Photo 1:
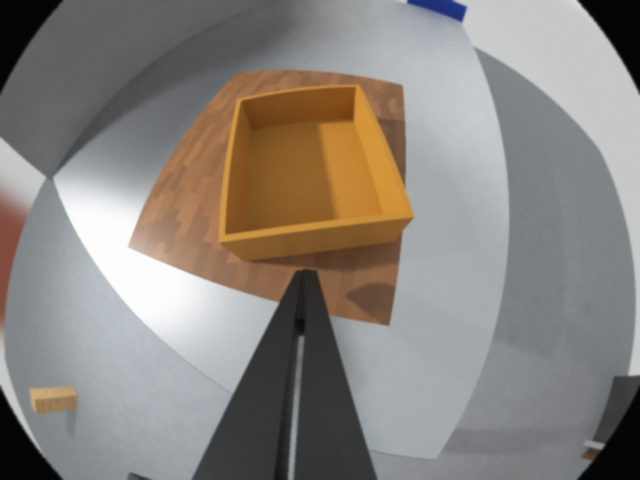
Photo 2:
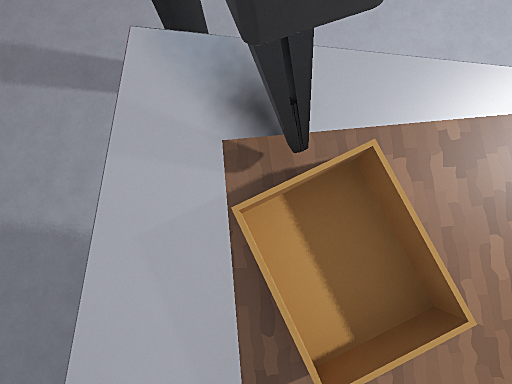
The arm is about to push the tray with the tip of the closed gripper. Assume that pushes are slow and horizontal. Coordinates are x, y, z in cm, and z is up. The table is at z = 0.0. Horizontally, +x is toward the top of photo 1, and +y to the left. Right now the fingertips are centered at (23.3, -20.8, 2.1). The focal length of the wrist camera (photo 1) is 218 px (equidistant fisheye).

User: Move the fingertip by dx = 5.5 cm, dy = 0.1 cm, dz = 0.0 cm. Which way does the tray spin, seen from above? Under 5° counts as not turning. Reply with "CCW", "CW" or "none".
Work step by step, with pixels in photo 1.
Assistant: The push goes from (307, 278) to (307, 198).
In photo 1, it goes mostly up.
The center of mass is at (307, 162). Projected to the push's height, it's at (306, 157).
The push's line passes through the center of mass.
Pushing up, through the center of mass, slides it with almost no turn.
Answer: none

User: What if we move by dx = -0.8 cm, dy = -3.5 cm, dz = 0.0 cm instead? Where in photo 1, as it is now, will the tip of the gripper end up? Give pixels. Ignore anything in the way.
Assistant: (364, 289)

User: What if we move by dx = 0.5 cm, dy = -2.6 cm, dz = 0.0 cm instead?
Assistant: (350, 270)

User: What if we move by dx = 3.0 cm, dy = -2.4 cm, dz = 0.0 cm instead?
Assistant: (344, 231)

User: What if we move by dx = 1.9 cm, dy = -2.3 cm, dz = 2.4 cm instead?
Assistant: (349, 233)

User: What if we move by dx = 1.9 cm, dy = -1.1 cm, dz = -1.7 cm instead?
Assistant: (324, 255)

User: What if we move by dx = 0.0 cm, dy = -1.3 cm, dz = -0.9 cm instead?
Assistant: (328, 280)
